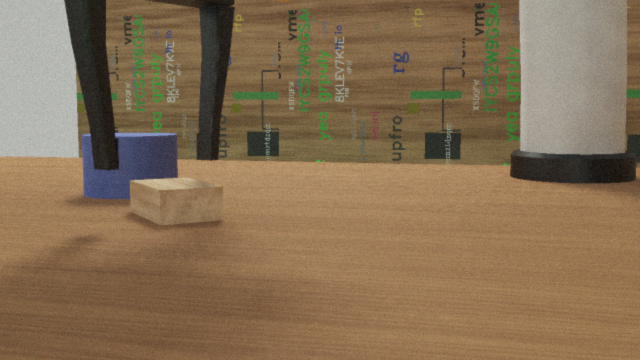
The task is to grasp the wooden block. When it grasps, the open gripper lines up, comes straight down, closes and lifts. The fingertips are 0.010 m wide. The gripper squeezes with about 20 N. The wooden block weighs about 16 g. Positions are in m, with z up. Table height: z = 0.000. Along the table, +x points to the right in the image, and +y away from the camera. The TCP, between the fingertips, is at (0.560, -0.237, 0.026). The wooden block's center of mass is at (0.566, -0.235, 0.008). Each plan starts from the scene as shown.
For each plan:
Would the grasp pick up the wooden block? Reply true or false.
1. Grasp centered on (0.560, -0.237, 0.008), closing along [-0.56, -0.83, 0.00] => true
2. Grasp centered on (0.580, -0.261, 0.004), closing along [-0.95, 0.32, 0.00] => false
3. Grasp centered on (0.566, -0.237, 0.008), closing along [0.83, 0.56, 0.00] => true
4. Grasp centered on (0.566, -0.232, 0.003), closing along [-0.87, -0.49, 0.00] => true
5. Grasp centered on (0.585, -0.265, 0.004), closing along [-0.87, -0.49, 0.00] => false
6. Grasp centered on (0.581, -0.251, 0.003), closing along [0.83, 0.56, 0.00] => true
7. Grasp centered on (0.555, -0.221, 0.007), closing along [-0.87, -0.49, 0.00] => true
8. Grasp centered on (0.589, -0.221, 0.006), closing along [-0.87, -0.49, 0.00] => false
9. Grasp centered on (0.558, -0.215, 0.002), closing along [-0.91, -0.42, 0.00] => true
